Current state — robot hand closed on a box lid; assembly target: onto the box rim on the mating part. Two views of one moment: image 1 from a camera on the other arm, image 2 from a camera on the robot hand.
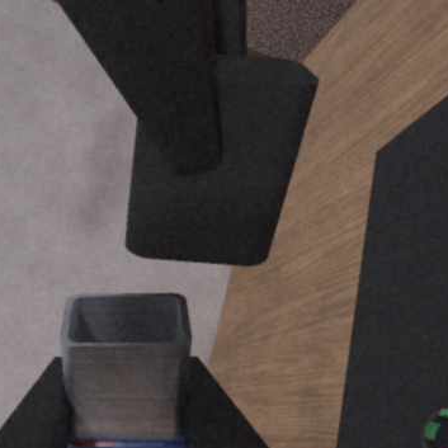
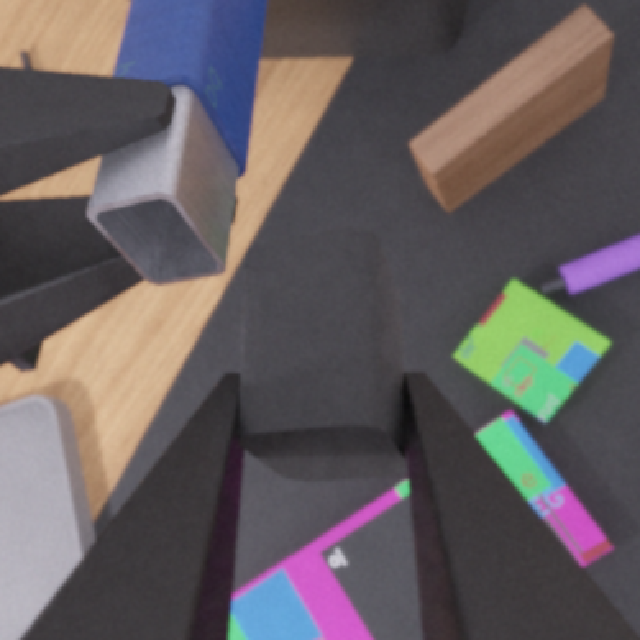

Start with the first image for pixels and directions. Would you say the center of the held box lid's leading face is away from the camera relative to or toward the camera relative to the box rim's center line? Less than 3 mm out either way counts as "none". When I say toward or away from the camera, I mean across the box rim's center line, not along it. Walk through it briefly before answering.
The first image: leading end at (193, 238), box rim at (125, 318)
The second image: leading end at (326, 278), box rim at (159, 243)
Let g be the gap along the axis, d the offset away from the first image's camera, and s the offset to the right in the first image
s ≈ 11.6 mm
In the first image it looks 15.7 mm out along the axis: 0.82 g + 0.57 d - 0.04 s = 15.7
In the second image it looks -0.1 mm out along the axis: 0.81 g - 0.31 d + 0.5 s = -0.1
Solving: g = 2.3 mm, d = 25.0 mm
Answer: away
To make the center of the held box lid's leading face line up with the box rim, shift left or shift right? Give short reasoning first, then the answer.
Leading end at (193, 238), box rim at (125, 318)
Gap along the axis ≈ 2.3 mm
Pushed straight on, it lands at (192, 248)
Its miss has a component of 63.3 px right
Scale that way ≈ 5.45 px/mm
Offset = 63.3 / 5.45 = 11.6 mm
Answer: left
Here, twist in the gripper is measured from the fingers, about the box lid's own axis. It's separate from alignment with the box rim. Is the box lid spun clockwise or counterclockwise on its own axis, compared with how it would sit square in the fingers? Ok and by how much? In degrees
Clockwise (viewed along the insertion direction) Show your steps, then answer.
Across its leading end, its midline runs from (125, 233) to (262, 243)
Square in the fingers, that would run from (128, 225) to (262, 251)
So it's rolled about 16° counterclockwise
Answer: counterclockwise, 16 deg
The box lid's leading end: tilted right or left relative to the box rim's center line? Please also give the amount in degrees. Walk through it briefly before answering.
Leading end at (193, 238)
30 mm back along its center line: (225, 67)
If it were straight, that would be at (208, 68)
The difference has a component of 17.0 px right
At about 6.33 px/mm, that's 17.0 / 6.33 = 2.7 mm
Its rear end leans asin(2.7 / 30) = 5° that way, so its leading end points left
Answer: left, 5 deg
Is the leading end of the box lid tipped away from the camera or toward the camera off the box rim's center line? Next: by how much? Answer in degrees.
toward, 2 deg
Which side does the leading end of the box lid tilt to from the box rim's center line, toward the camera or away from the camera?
toward
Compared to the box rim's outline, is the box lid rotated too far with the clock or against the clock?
with
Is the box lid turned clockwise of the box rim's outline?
Yes.
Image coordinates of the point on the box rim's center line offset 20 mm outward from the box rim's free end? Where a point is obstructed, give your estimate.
(125, 206)
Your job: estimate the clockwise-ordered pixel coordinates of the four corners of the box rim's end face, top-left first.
(66, 294), (185, 292), (193, 346), (58, 346)
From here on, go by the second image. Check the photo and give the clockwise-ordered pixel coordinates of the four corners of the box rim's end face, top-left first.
(80, 209), (169, 189), (230, 273), (151, 287)
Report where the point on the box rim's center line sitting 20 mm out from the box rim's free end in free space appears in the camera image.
(139, 351)
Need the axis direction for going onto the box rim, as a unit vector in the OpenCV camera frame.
[0.08, -0.89, 0.45]
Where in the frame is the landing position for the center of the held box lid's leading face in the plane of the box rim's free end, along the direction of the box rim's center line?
(327, 267)
